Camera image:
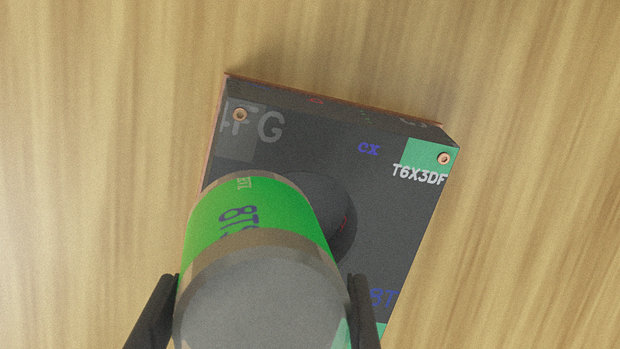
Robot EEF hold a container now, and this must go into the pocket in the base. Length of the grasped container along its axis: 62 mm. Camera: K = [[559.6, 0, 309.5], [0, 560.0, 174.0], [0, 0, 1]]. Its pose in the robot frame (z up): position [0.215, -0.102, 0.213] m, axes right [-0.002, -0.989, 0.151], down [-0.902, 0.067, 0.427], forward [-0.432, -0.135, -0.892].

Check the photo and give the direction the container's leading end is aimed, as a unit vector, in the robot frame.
[-0.13, 0.00, -0.99]
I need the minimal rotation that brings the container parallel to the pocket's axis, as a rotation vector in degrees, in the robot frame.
[0, -8, 0]
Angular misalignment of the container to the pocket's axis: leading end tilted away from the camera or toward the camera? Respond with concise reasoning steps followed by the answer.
If it were straight, the container would be seen about 31° from end-on
It's seen about 23° from end-on
Its rear end leans 31 - 23 = 8° toward the camera, so its leading end points away from the camera
Answer: away
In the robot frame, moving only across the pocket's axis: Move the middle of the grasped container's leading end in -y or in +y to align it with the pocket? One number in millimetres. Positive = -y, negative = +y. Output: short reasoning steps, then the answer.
Move right ≈ 15.8 mm, along [0.13, -0.99, 0.00]
Move away from the camera ≈ 19.6 mm, along [-0.99, -0.13, 0.00]
y: 15.8 × -0.99 + 19.6 × -0.13 = -18.2 mm
Answer: +18.2
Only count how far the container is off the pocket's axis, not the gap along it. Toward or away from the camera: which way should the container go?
Away from the camera
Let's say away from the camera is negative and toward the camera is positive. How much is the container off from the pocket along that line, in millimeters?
+19.6 mm
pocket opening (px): (296, 230)
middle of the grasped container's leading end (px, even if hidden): (251, 228)
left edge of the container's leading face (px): (194, 239)
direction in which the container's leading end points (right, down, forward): [-0.15, -0.30, 0.94]
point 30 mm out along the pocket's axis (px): (308, 275)
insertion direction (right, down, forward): [-0.15, -0.43, 0.89]
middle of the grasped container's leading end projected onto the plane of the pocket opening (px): (247, 194)
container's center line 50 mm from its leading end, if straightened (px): (263, 328)
